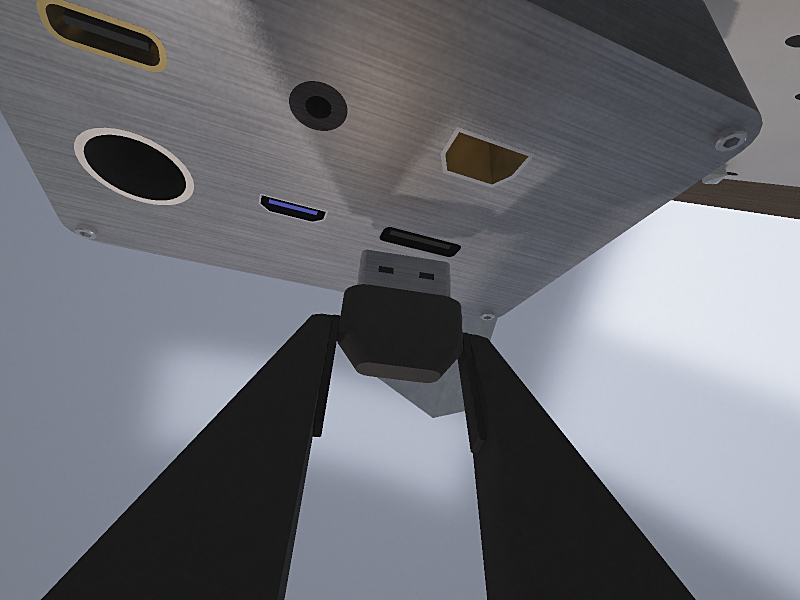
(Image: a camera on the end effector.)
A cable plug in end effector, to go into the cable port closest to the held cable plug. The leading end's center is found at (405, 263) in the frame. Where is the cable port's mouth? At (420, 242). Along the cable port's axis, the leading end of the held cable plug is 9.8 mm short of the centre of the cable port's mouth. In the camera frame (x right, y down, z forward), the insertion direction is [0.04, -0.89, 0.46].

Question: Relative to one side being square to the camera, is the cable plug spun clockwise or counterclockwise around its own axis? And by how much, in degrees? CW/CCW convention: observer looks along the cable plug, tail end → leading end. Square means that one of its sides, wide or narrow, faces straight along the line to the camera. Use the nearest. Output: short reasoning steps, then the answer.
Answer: Across its leading end, its midline runs from (360, 256) to (448, 269)
Square to the camera, that would run from (360, 260) to (449, 265)
So it's rolled about 8° clockwise
Answer: 8 deg clockwise
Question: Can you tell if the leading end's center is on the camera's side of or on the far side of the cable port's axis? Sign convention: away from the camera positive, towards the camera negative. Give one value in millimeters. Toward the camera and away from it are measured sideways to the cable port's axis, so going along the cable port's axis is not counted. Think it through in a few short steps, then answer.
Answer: Leading end at (405, 263), cable port at (420, 242)
Gap along the axis ≈ 9.8 mm
Pushed straight in, it lands at (406, 229)
Its miss has a component of 13.0 px towards the camera
Scale that way ≈ 2.34 px/mm
Offset = 13.0 / 2.34 = 5.6 mm
Answer: -5.6
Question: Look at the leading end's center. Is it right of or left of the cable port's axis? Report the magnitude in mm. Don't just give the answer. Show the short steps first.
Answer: Leading end at (405, 263), cable port at (420, 242)
Gap along the axis ≈ 9.8 mm
Pushed straight in, it lands at (406, 229)
Its miss has a component of 14.8 px left
Scale that way ≈ 3.98 px/mm
Offset = 14.8 / 3.98 = 3.7 mm
Answer: 3.7 mm left
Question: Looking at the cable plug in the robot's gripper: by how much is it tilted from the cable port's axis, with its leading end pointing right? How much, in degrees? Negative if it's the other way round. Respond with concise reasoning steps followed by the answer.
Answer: Leading end at (405, 263)
20 mm back along its center line: (400, 337)
If it were straight, that would be at (402, 342)
The difference has a component of 1.5 px left
At about 4.73 px/mm, that's 1.5 / 4.73 = 0.3 mm
Its tail end leans asin(0.3 / 20) = 1° that way, so its leading end points right
Answer: 1
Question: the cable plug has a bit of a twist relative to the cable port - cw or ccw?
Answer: ccw
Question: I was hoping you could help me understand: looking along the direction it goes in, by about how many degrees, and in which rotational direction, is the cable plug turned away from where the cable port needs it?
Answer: 11° counterclockwise
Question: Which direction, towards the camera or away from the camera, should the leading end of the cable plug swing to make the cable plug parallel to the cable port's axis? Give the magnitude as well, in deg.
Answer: 7 deg towards
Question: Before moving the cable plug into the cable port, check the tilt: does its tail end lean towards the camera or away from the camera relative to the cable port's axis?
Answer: towards
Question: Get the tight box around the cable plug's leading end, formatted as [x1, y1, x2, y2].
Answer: [360, 248, 449, 276]
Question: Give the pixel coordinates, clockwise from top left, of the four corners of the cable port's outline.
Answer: (385, 225), (463, 245), (452, 257), (377, 239)
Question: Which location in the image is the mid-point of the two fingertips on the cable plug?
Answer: (400, 331)
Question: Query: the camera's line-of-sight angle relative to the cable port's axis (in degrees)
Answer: 55
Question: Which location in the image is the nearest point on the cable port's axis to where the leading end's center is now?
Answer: (420, 275)
